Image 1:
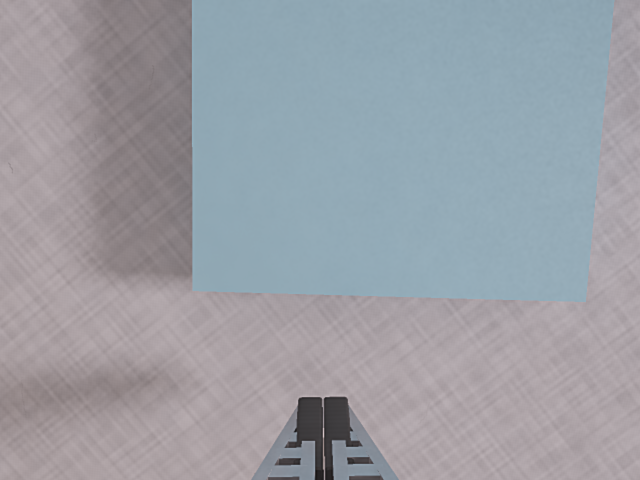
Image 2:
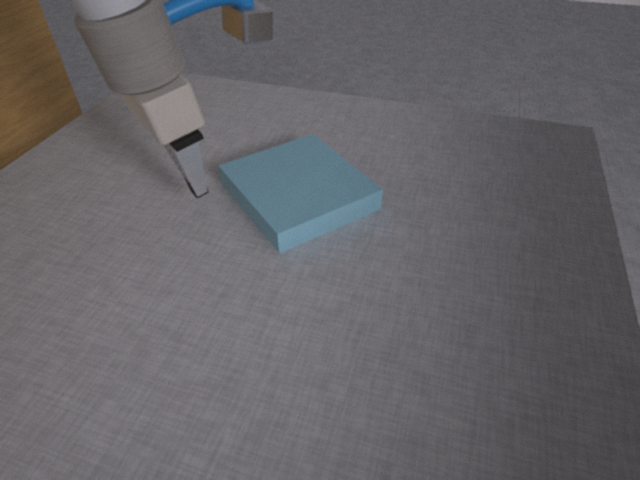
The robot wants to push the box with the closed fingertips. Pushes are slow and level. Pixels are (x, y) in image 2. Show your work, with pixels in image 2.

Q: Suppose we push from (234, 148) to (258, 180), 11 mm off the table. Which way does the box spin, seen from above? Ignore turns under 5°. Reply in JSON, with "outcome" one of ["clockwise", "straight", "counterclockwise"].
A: Center of mass: (298, 186)
Looking along the push, its line passes 30 mm right of the center of mass.
Pushing on the right turns it counterclockwise.
Answer: {"outcome": "counterclockwise"}
